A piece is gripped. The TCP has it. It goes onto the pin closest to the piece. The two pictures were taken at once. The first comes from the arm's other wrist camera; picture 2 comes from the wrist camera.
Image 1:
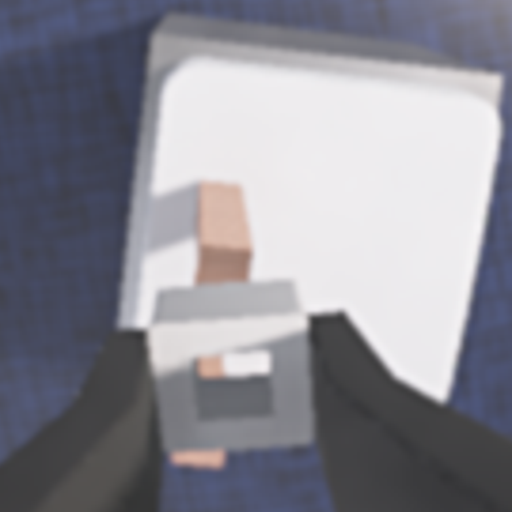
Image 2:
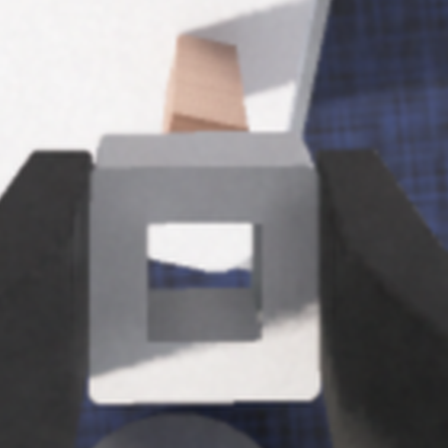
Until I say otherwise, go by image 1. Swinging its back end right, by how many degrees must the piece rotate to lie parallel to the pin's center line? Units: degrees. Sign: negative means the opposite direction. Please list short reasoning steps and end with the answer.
Leading end at [232, 344]
10 mm back along its center line: [233, 380]
If it were straight, that would be at [235, 377]
The difference has a component of 2.2 px left
At about 8.23 px/mm, that's 2.2 / 8.23 = 0.3 mm
Its back end leans asin(0.3 / 10) = 2° that way, so its leading end points right
So: 2

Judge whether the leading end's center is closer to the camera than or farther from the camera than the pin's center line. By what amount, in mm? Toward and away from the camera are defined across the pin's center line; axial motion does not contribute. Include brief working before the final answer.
Image 1: leading end at [232, 344], pin at [224, 272]
Image 2: leading end at [200, 235], pin at [202, 159]
Let g be the gap along the axis, d the offset away from image 1's camera, and s the offset to the right in image 1
s ≈ 0.4 mm
In image 1 it looks 9.9 mm out along the axis: 0.34 g + 0.94 d = 9.9
In image 2 it looks 6.5 mm out along the axis: 0.28 g - 0.96 d - 0.03 s = 6.5
Solving: g = 26.5 mm, d = 0.9 mm
So: 0.9 mm farther

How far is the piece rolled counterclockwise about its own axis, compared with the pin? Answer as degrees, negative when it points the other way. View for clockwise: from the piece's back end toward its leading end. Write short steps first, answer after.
Across its leading end, its midline runs from [162, 349] to [302, 338]
Matched to the pin, that would run from [162, 336] to [301, 351]
So it's rolled about 12° counterclockwise
So: 12

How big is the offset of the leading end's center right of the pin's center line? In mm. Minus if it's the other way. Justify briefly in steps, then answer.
Leading end at [232, 344], pin at [224, 272]
Gap along the axis ≈ 26.5 mm
Pushed straight on, it lands at [226, 277]
Its miss has a component of 2.5 px right
Scale that way ≈ 6.24 px/mm
Offset = 2.5 / 6.24 = 0.4 mm
So: 0.4
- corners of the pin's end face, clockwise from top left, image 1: [200, 243], [254, 250], [247, 299], [193, 293]
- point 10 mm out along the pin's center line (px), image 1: [225, 294]
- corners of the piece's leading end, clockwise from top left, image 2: [97, 132], [301, 130], [303, 339], [96, 342]
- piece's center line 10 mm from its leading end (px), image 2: [203, 275]
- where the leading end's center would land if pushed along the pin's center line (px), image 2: [199, 150]
